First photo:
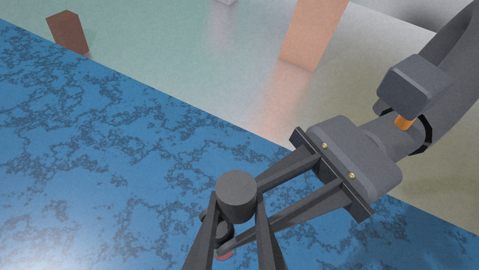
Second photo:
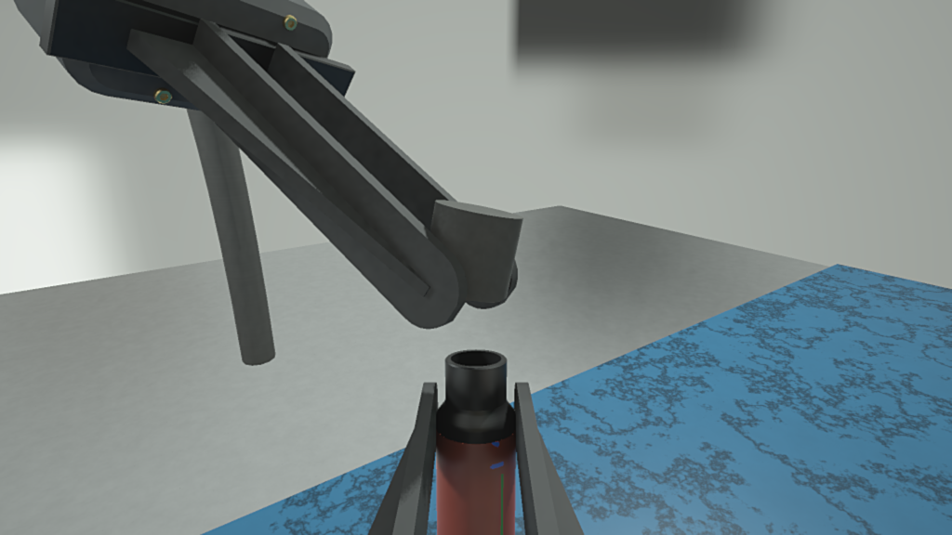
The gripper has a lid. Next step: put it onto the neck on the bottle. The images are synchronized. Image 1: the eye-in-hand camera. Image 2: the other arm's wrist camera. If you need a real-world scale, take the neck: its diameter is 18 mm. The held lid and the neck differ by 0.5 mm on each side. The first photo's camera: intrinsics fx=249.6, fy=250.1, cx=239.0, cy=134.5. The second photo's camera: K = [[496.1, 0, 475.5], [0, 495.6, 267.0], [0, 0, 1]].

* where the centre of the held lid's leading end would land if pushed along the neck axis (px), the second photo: (464, 374)
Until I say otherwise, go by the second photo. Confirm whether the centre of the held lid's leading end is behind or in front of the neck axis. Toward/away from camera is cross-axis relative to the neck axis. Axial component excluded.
in front
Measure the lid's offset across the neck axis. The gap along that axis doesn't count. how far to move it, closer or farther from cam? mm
farther, 13.6 mm
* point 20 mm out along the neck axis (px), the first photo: (214, 215)
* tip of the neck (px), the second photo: (475, 358)
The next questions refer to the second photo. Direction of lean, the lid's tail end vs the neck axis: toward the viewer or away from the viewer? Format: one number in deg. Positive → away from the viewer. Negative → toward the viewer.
-4
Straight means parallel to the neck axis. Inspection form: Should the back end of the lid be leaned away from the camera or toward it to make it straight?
The back end should be leaned 4° away from the camera.
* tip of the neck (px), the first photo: (216, 224)
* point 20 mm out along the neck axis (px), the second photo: (475, 290)
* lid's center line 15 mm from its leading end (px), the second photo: (475, 231)
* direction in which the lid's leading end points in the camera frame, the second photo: [-0.19, 0.96, 0.20]
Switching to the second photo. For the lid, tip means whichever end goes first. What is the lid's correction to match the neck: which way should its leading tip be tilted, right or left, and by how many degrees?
Right, 11 degrees
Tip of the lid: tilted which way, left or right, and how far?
11° to the left
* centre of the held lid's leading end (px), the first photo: (237, 206)
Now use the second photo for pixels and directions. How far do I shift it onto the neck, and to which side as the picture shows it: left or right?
3.2 mm to the right
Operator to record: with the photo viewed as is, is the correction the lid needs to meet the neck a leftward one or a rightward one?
Rightward
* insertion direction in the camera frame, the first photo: [-0.02, 0.55, 0.83]
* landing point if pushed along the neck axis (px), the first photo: (236, 217)
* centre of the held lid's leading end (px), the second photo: (464, 289)
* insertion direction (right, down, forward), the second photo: [0.00, 0.99, 0.13]
